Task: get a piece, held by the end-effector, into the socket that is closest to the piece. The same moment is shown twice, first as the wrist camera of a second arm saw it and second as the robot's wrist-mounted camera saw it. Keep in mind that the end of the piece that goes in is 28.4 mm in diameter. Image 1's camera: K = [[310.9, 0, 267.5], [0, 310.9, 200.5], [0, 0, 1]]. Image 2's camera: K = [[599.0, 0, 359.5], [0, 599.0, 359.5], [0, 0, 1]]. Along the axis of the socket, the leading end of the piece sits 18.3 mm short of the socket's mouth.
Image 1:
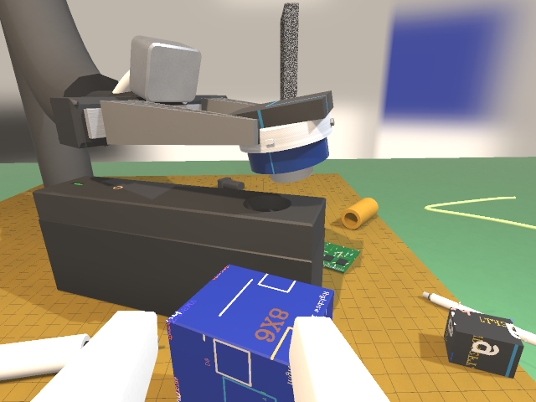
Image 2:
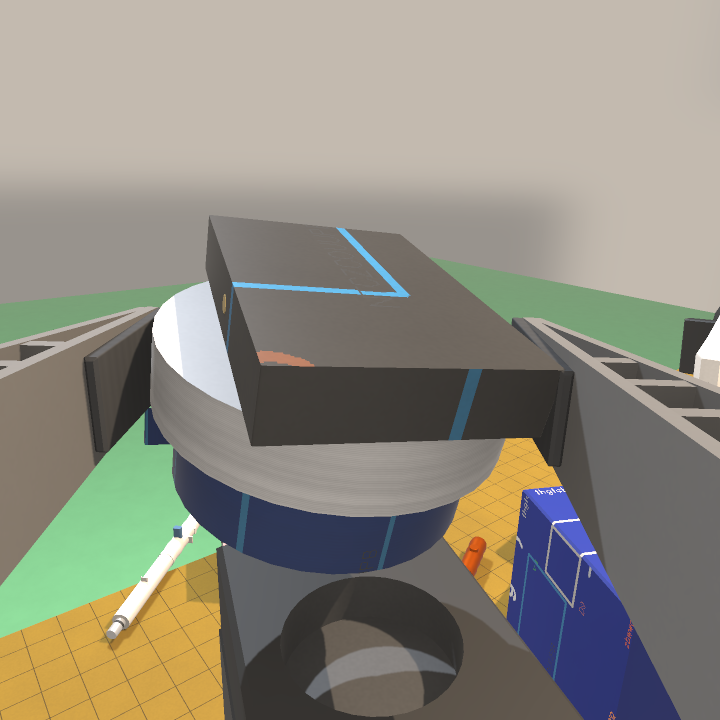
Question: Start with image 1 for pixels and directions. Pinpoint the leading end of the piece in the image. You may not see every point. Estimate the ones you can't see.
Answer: (292, 175)
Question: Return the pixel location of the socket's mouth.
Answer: (267, 203)
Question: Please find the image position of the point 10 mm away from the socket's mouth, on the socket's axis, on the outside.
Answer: (267, 188)
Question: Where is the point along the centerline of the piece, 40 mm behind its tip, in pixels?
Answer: (280, 113)
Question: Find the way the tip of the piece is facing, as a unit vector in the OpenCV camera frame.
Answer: [0.20, 0.91, 0.37]
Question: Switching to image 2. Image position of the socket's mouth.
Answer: (371, 636)
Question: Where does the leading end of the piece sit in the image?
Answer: (310, 509)
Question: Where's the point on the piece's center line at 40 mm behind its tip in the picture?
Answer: (347, 312)
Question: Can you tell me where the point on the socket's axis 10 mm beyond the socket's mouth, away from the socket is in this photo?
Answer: (373, 590)
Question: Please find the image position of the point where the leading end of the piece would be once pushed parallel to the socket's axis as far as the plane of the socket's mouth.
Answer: (311, 590)
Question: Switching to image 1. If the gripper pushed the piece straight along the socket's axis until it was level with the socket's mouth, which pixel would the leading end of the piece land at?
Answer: (291, 201)
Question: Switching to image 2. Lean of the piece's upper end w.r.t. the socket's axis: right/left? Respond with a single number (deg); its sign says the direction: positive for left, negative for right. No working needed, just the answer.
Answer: -9
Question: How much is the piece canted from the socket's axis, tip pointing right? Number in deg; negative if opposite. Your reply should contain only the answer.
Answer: -9
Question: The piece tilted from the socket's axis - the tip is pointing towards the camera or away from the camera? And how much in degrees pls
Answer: Away, 8 deg
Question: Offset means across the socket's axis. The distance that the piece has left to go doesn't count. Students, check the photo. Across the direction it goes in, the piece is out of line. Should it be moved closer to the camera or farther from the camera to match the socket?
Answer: Closer
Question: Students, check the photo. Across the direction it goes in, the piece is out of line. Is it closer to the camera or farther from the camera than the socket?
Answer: Farther
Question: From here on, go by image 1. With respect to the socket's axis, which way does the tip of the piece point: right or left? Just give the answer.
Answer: Right
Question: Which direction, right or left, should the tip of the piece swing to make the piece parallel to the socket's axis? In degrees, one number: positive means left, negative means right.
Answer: 11
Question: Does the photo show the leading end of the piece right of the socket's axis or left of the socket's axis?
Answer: Right
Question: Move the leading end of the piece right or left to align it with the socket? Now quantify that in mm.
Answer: Left, 16 mm
